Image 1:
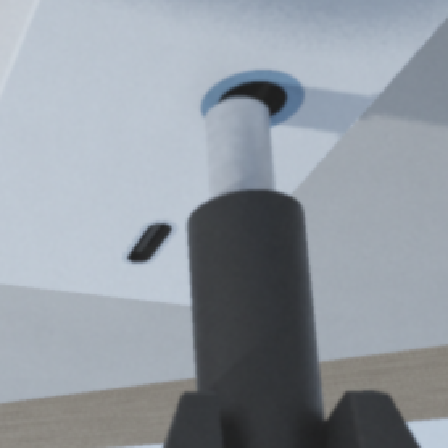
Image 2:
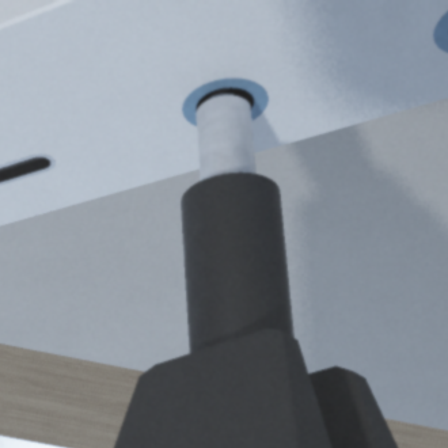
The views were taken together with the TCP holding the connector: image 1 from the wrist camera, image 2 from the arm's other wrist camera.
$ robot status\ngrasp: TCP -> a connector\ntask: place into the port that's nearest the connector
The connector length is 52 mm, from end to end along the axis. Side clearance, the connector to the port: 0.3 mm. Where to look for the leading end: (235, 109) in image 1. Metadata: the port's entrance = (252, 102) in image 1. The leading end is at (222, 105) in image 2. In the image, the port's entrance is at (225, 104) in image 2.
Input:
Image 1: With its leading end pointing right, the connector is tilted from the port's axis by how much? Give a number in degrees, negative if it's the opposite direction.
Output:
0
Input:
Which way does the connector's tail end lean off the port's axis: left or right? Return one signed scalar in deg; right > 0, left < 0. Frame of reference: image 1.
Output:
0
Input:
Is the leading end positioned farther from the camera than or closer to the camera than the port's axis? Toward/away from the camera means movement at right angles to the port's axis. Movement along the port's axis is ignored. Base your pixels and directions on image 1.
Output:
Closer
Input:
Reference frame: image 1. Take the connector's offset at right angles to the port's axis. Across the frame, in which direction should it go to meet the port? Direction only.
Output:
right
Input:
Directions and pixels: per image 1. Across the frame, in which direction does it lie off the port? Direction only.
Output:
left
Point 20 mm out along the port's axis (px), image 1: (269, 307)
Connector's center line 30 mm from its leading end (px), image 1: (261, 432)
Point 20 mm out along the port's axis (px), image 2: (238, 276)
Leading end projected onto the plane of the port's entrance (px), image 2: (221, 95)
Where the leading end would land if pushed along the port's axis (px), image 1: (234, 97)
